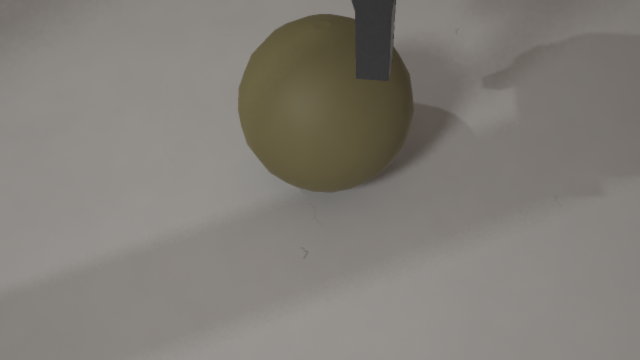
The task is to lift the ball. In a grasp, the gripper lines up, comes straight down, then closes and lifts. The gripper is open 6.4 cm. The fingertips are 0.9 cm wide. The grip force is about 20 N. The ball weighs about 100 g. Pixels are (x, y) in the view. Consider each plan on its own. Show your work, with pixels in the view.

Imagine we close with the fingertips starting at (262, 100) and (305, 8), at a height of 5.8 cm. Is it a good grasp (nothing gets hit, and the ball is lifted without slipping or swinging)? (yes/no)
Way in: clear.
The fingers overlap it by 0.9 cm from their tips.
They meet a corner or a slope.
That's too steep for friction to hold.
Answer: no

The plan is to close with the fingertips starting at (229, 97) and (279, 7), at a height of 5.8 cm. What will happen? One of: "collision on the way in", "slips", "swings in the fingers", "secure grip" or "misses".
Way in: clear.
The fingers overlap it by 0.4 cm from their tips.
They meet a corner or a slope.
That's too steep for friction to hold.
Answer: slips
